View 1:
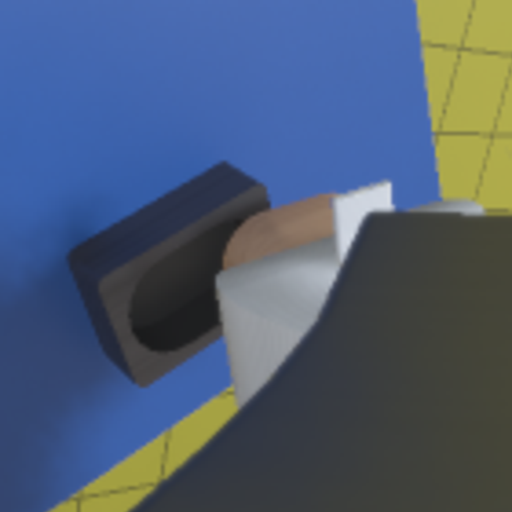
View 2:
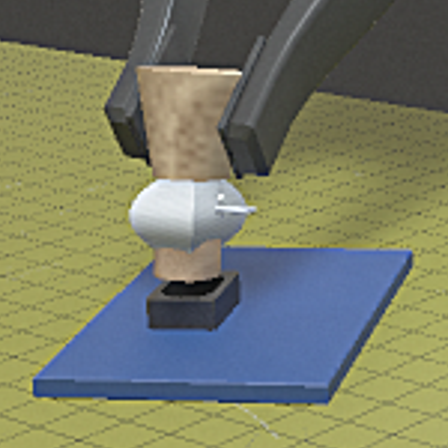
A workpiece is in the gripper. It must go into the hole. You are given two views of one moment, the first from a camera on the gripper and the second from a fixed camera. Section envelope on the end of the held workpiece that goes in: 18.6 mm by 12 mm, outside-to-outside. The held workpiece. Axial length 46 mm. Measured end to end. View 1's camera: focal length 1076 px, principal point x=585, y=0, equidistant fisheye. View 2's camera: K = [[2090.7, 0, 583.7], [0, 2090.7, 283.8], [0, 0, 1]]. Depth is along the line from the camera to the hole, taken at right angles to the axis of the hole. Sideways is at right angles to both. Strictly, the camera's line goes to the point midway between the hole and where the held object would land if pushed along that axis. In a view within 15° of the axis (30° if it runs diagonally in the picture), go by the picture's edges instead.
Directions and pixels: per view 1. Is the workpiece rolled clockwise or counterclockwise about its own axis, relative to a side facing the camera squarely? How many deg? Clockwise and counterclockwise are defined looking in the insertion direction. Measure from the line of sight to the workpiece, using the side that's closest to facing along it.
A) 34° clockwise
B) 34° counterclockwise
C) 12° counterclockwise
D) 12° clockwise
A
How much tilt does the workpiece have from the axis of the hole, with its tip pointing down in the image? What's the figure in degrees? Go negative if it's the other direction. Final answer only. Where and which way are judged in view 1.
-8
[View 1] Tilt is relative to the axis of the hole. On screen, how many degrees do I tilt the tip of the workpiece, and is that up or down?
8°, down
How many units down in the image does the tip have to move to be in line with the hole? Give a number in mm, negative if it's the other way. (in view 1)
9.6
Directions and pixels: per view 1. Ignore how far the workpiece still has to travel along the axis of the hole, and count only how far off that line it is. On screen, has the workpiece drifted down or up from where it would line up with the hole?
Up
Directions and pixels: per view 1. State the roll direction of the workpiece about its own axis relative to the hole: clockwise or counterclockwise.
clockwise
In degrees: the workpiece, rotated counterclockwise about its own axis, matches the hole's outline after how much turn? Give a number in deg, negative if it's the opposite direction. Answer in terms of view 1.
9
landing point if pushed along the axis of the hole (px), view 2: x=188, y=298
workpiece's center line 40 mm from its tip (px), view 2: x=195, y=98
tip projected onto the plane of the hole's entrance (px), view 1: x=267, y=229
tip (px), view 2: x=186, y=276
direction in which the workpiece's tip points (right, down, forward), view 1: [-0.65, -0.26, 0.71]
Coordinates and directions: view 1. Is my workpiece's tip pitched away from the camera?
Yes.
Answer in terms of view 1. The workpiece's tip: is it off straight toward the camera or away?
Away, by 9°.
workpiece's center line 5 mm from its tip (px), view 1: x=317, y=268
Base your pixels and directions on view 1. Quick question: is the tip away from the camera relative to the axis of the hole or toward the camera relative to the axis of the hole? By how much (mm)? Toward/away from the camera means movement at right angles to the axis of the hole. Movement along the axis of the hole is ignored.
away, 3.6 mm
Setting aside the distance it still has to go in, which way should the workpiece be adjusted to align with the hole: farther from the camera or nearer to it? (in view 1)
Nearer
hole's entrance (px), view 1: x=200, y=286
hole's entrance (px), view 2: x=193, y=284
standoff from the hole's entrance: 5.3 mm
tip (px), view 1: x=296, y=248
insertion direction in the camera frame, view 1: [-0.79, -0.24, 0.56]
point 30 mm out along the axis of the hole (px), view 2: x=183, y=158
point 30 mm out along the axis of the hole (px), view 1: x=387, y=420
